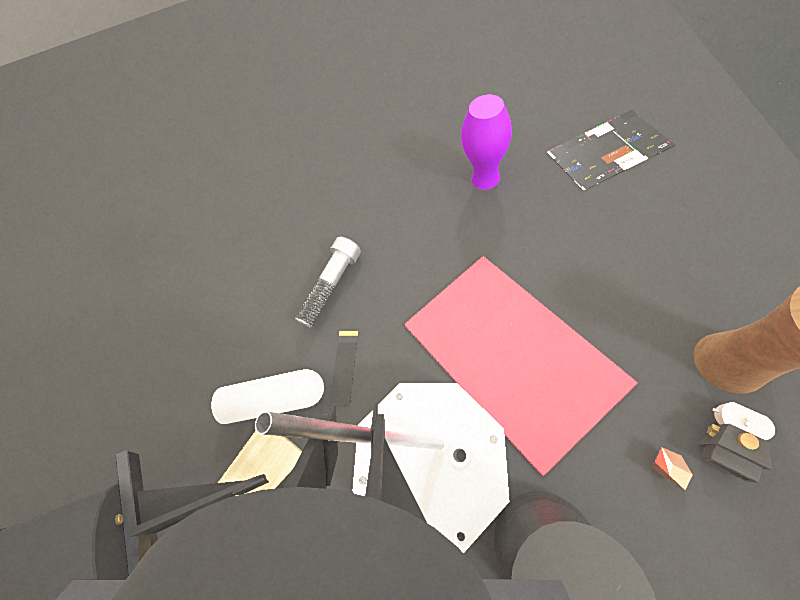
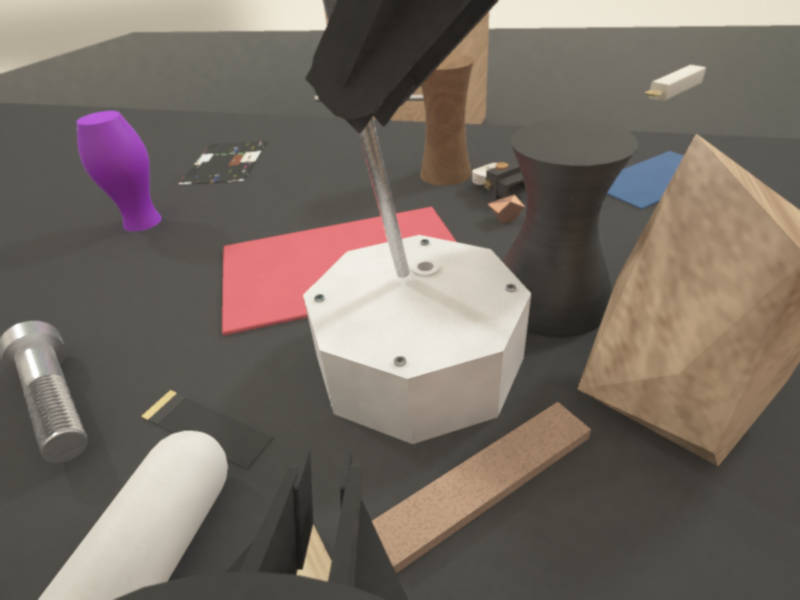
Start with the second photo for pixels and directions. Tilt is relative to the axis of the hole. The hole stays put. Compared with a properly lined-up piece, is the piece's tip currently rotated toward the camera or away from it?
The tip is rotated 13° away from the camera.

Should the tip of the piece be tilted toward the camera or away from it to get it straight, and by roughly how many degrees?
Toward the camera, 13°

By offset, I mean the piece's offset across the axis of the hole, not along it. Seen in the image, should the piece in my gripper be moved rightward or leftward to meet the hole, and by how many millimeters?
Rightward, 10.0 mm

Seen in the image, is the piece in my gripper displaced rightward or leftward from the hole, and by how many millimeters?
Leftward, 10.0 mm

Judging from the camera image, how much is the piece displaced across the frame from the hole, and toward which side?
10.0 mm toward the left

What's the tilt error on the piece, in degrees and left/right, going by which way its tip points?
7° right

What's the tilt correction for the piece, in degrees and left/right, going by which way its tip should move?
7° left

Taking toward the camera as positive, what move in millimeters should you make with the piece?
-7.4 mm
